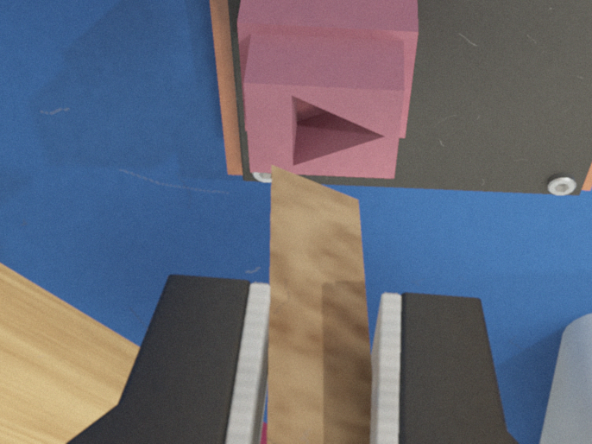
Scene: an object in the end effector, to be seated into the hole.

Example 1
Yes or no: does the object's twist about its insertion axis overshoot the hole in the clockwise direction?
Yes
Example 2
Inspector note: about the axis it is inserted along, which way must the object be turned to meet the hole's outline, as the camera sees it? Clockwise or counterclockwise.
counterclockwise
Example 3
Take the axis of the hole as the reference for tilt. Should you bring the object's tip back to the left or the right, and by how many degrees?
The right, 4°
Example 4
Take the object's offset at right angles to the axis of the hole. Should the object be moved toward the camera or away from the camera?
away from the camera
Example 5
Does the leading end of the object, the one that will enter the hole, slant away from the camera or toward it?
away
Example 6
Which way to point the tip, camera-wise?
Toward the camera.
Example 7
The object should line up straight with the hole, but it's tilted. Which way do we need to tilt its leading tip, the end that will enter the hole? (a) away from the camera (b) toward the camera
b
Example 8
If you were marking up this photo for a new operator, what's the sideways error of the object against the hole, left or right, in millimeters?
Left, 2.5 mm
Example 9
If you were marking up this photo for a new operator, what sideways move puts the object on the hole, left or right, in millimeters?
Right, 2.5 mm
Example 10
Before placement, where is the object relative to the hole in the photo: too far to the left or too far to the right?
It's too far to the left.
